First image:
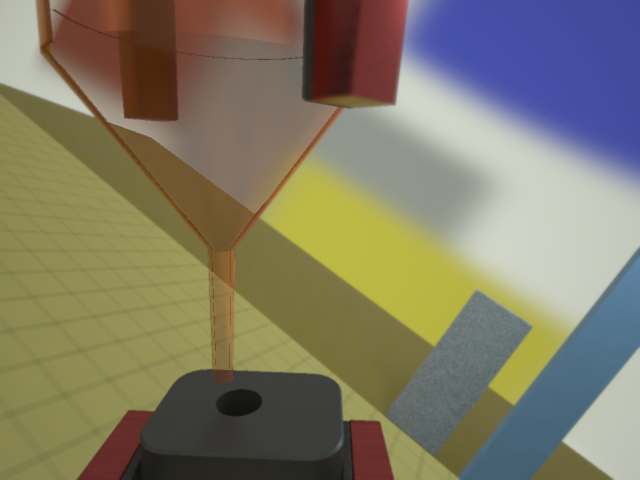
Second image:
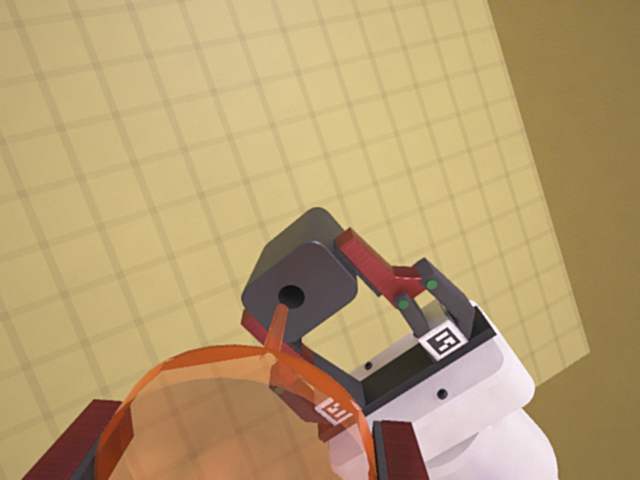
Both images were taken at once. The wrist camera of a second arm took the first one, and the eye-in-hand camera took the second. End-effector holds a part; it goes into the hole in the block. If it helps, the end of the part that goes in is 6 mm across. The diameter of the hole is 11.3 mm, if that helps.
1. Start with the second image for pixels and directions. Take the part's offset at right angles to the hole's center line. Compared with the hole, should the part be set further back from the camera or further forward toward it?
Further forward
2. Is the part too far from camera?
Yes
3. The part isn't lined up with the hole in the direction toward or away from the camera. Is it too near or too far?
Too far
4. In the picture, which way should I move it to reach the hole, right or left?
right
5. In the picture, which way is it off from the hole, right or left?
left
